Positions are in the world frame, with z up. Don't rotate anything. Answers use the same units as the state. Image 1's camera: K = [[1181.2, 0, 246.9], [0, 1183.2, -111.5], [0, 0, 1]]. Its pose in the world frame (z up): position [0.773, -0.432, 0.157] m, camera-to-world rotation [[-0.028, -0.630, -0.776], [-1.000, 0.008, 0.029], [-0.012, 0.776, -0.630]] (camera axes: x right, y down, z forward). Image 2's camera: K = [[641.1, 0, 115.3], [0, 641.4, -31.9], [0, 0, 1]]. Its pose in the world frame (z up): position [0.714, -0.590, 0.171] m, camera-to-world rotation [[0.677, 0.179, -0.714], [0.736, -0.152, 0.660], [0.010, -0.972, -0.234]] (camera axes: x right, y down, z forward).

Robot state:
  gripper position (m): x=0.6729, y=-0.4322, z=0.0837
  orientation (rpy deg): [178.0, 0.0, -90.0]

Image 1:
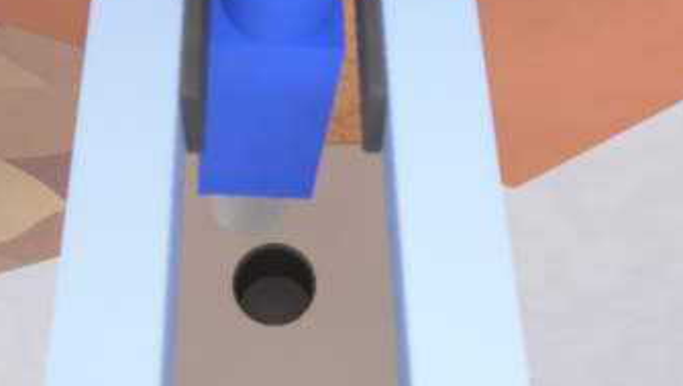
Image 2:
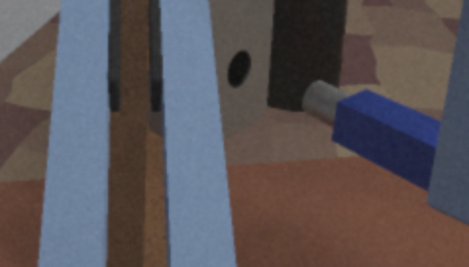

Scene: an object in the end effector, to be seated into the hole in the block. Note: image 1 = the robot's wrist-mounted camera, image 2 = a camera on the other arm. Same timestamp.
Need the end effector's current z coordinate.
0.0837
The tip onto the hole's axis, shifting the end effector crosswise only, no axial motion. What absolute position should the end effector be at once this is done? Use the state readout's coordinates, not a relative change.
x=0.6729, y=-0.4355, z=0.0859
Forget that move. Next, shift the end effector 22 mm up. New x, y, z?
x=0.6729, y=-0.4322, z=0.1057
